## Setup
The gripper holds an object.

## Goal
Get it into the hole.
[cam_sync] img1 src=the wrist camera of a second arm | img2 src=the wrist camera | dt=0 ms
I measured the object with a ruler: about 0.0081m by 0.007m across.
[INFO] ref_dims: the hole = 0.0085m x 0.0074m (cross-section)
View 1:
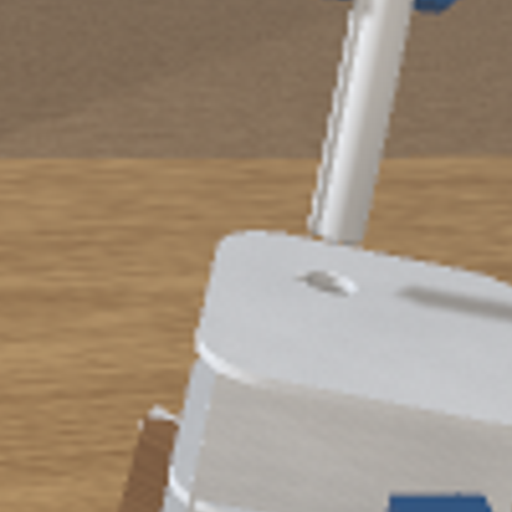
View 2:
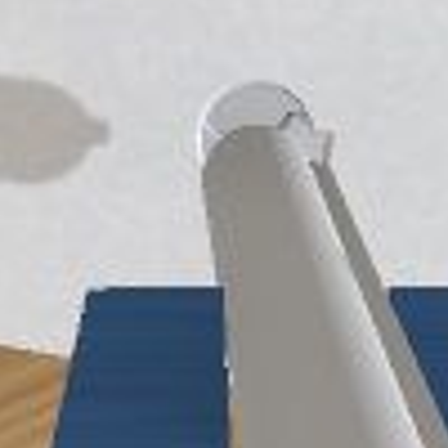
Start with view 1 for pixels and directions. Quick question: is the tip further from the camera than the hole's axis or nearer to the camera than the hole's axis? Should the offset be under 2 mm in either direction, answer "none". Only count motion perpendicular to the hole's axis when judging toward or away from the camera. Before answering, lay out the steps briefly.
Tip at [339, 236], hole at [329, 282]
Gap along the axis ≈ 6.9 mm
Pushed straight in, it lands at [329, 279]
Its miss has a component of 3.2 px further from the camera
Scale that way ≈ 2.46 px/mm
Offset = 3.2 / 2.46 = 1.3 mm
So: none
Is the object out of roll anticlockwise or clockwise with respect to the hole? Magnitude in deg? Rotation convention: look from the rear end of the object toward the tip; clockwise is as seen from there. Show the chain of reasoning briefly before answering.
Across its tip, its midline runs from [315, 233] to [363, 239]
Matched to the hole, that would run from [315, 232] to [363, 241]
So it's rolled about 10° anticlockwise
So: 10° anticlockwise
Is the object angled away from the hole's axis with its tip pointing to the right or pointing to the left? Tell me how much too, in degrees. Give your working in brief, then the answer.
Tip at [339, 236]
30 mm back along its center line: [380, 41]
If it were straight, that would be at [382, 41]
The difference has a component of 2.3 px to the left
At about 7.06 px/mm, that's 2.3 / 7.06 = 0.3 mm
Its rear end leans asin(0.3 / 30) = 1° that way, so its tip points to the right
So: 1° right
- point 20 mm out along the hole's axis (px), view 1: [358, 155]
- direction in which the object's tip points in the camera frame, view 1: [-0.14, 0.92, 0.35]
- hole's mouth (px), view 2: [255, 139]
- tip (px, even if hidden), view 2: [256, 177]
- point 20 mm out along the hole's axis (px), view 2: [268, 197]
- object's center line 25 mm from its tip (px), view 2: [278, 261]
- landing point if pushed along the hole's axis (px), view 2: [252, 158]
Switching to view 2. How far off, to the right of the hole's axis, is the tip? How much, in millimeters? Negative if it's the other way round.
-0.2
